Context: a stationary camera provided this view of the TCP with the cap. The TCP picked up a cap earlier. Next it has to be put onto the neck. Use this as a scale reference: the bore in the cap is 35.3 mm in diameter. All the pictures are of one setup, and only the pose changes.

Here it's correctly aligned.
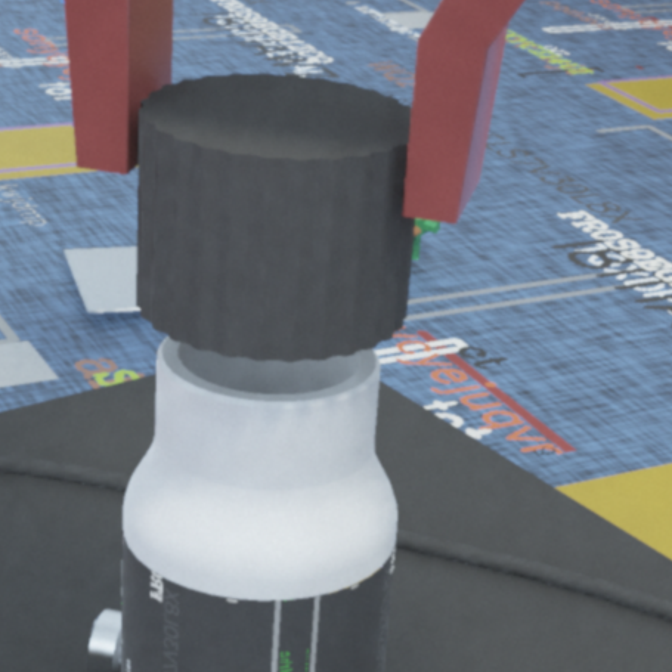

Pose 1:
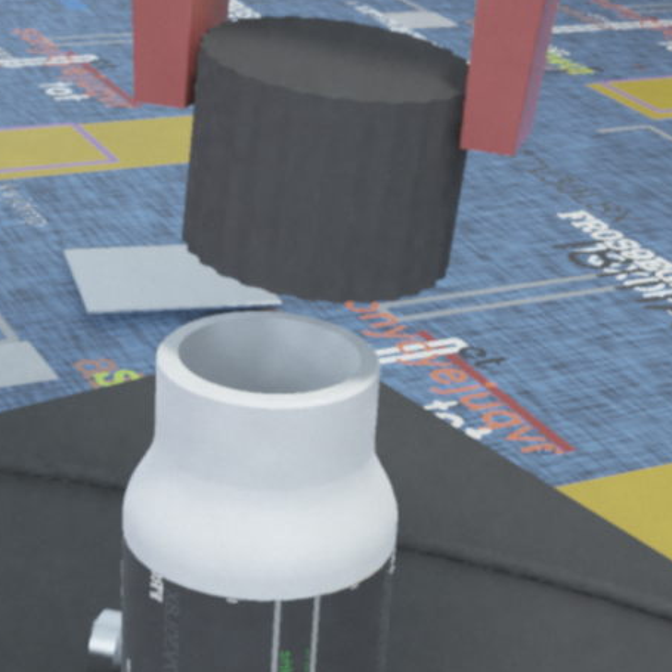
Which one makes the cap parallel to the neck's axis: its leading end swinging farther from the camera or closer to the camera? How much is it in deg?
1° closer
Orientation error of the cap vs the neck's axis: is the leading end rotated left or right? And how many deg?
4° left

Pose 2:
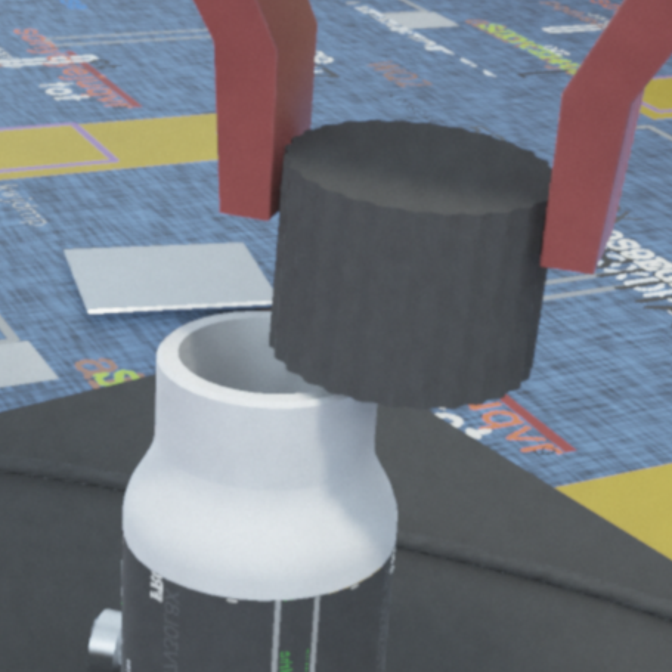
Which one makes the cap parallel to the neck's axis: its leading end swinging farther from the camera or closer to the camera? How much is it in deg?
0°
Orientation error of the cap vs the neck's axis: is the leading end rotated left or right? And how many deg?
2° left

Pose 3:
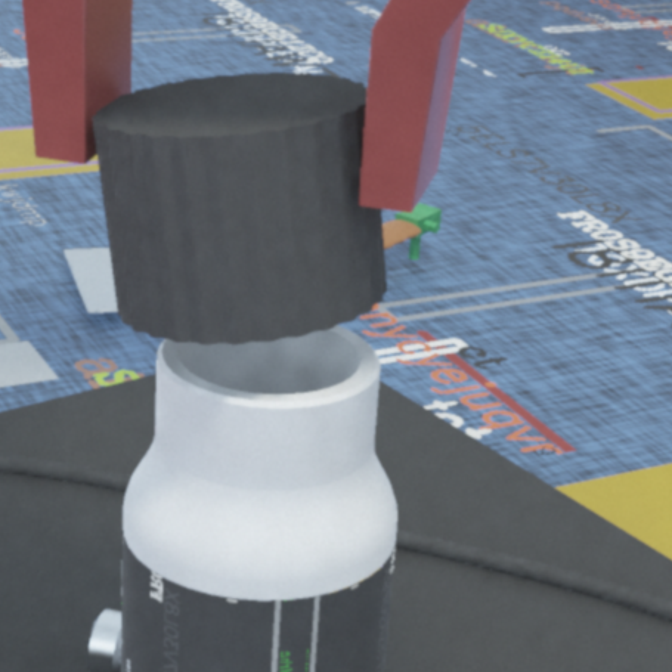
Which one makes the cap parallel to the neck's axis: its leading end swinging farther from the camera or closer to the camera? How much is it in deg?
4° farther
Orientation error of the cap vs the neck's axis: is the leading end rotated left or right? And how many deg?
8° right

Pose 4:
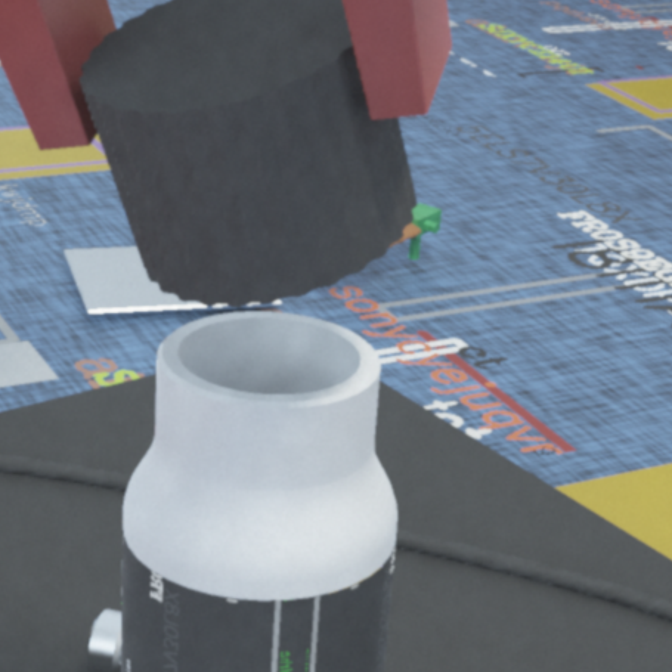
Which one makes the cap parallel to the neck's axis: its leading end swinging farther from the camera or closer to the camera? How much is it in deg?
10° closer
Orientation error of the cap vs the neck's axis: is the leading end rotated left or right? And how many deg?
17° right

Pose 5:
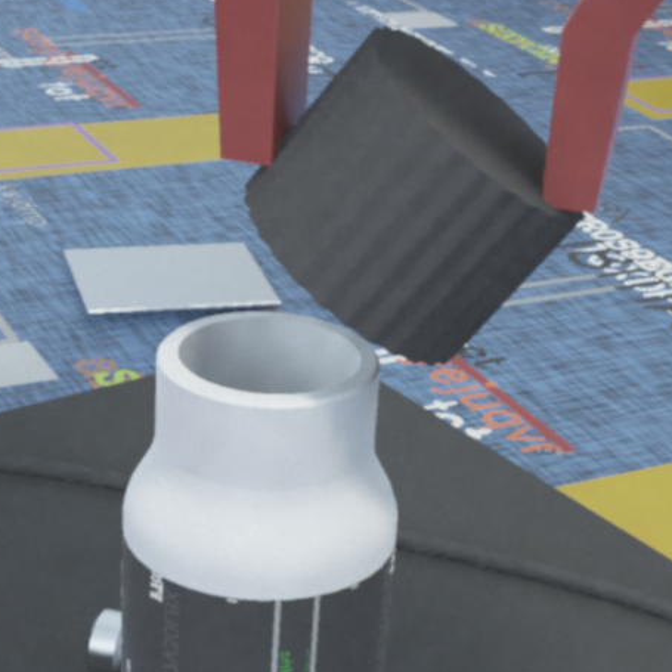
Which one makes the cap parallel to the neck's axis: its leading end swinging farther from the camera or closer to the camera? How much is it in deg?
4° closer
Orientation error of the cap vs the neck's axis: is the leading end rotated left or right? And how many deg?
35° left

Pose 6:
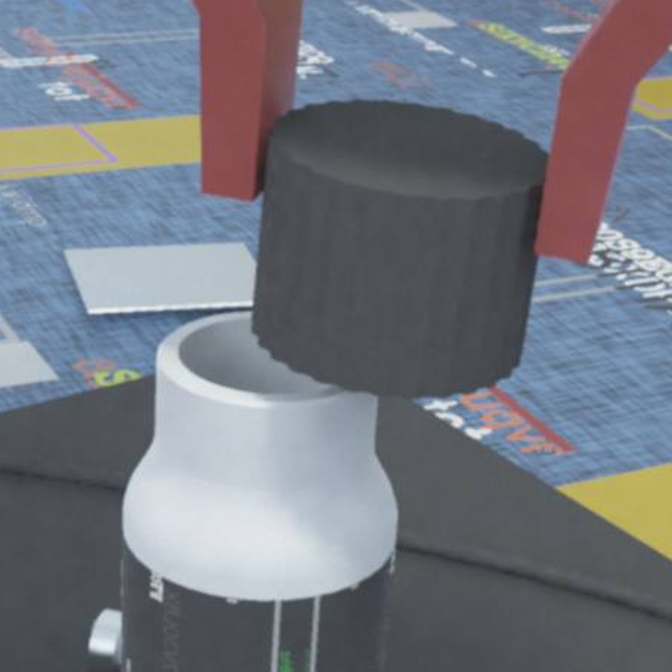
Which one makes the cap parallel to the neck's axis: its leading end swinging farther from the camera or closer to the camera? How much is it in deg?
1° closer
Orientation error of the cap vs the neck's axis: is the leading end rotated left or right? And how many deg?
3° left

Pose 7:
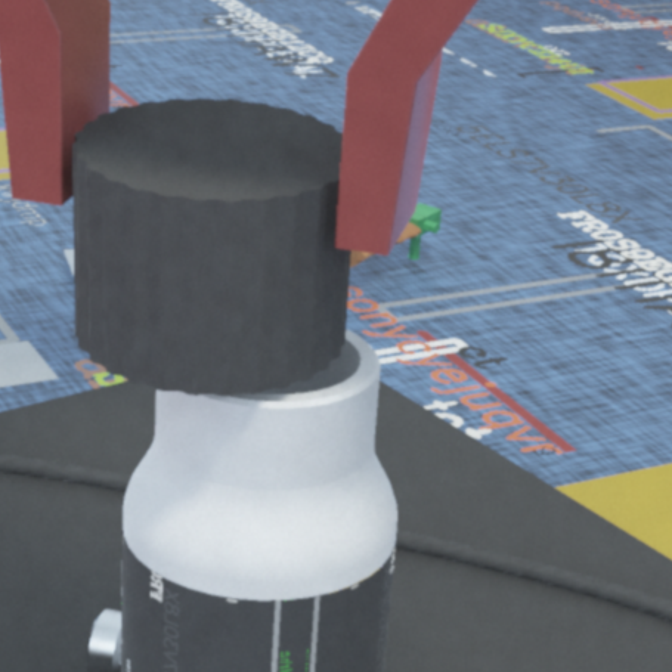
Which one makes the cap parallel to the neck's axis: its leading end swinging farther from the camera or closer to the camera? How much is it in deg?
3° closer
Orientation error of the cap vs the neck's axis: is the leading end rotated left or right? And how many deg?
0°
